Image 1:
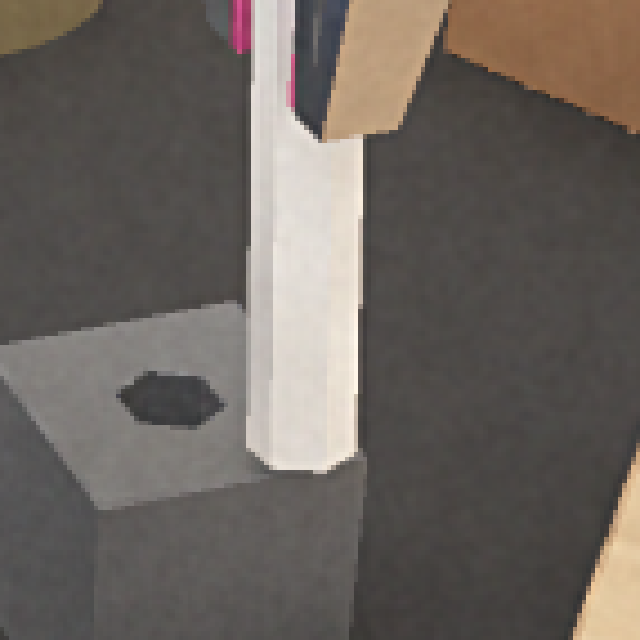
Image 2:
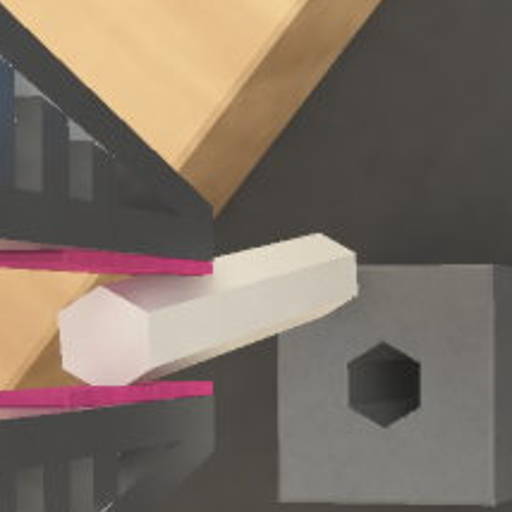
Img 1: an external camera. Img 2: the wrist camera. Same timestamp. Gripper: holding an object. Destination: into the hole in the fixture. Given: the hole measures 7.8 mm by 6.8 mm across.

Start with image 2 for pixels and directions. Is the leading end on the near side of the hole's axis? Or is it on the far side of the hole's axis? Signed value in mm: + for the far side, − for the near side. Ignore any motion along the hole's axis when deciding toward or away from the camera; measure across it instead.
+5.2
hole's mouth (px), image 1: (171,398)
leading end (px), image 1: (300,449)
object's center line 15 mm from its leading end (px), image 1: (304,253)
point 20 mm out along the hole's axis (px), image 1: (189,158)
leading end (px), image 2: (322,274)
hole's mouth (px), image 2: (382,384)
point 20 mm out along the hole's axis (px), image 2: (292,394)
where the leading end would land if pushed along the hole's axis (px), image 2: (326,274)
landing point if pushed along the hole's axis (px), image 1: (299,460)

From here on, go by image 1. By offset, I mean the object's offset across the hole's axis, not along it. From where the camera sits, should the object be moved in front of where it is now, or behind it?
behind
